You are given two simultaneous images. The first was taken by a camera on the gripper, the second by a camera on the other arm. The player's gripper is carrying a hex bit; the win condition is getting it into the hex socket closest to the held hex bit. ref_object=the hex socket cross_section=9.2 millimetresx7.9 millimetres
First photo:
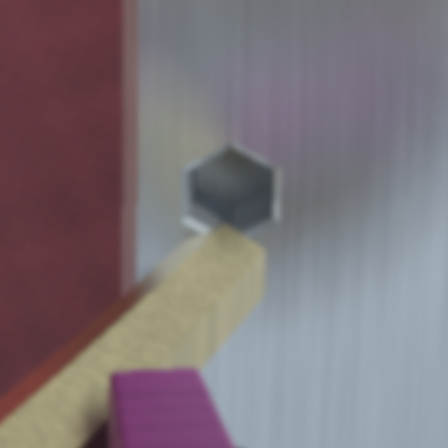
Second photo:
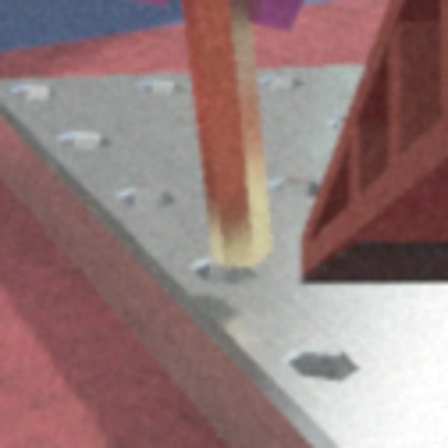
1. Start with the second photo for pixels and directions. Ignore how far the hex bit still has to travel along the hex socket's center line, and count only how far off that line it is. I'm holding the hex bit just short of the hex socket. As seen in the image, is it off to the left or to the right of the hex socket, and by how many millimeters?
To the right, 2 mm

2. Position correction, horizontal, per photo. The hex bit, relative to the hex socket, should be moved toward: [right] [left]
Left

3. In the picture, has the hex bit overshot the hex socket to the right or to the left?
It has overshot to the right.

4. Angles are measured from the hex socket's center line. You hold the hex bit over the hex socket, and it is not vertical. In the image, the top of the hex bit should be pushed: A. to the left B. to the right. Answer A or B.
B

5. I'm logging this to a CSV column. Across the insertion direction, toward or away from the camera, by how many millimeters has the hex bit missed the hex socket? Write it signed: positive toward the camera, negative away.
5

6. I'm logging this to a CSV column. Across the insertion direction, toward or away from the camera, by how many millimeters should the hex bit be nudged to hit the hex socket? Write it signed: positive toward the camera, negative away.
-5

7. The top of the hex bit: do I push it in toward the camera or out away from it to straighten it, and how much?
Out away from the camera, 7 degrees

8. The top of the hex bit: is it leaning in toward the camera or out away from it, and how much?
In toward the camera, 7 degrees

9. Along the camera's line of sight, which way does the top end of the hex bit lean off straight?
Toward the camera
